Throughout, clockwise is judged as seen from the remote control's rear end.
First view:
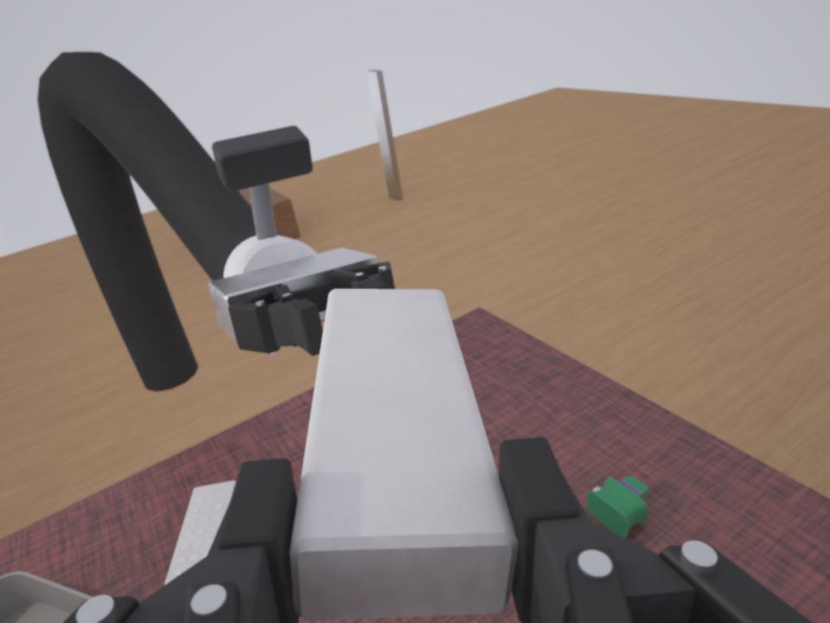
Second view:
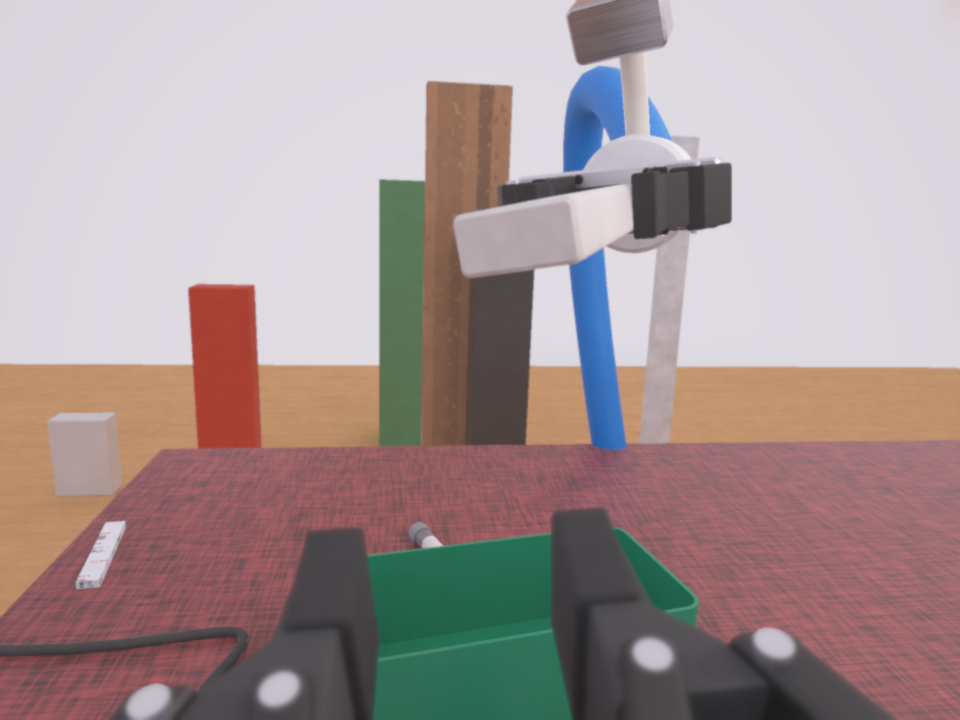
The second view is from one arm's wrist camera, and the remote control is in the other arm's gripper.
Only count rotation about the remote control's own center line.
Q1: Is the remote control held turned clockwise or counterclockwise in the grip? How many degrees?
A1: clockwise, 5°
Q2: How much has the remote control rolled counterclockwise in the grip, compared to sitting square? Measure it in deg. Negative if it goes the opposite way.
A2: -5
